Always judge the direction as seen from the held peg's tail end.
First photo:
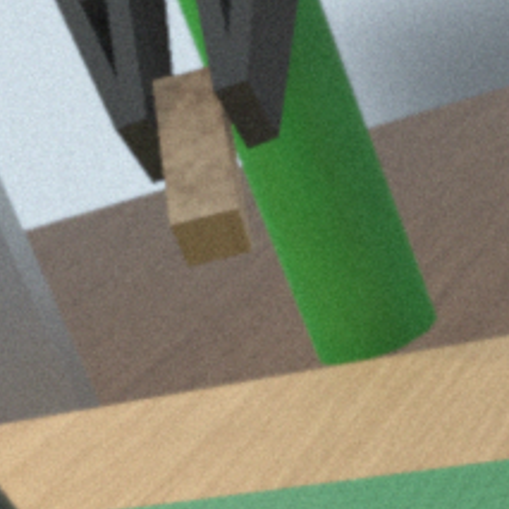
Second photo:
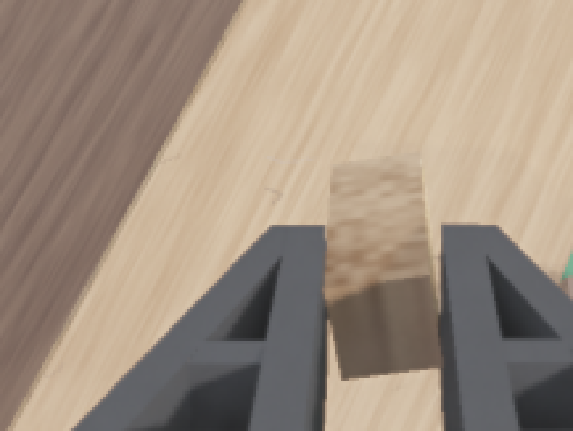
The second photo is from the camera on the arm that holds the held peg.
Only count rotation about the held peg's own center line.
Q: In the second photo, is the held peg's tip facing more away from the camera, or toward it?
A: Away
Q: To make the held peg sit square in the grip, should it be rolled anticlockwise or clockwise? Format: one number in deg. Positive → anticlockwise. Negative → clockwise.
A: -8
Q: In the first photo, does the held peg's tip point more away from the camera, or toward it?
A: Toward
